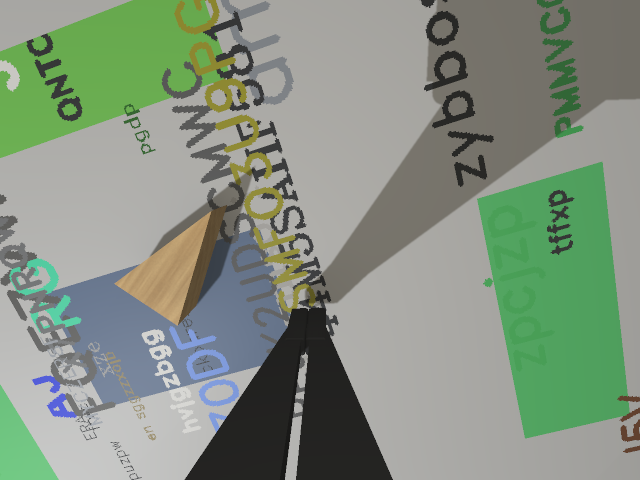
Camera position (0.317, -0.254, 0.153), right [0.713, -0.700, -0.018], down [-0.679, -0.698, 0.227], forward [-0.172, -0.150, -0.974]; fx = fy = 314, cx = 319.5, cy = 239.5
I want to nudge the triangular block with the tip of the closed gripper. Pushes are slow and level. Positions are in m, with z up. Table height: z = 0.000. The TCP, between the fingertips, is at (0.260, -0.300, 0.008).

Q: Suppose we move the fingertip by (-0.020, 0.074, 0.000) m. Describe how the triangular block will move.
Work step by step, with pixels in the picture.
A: The push goes from (308, 315) to (170, 240).
In the picture, it goes mostly left.
The center of mass is at (178, 267).
The push's line passes above the center of mass.
Pushing left, above the center of mass, turns it counterclockwise.
Answer: It slides, and turns counterclockwise by about 55° (seen from above).
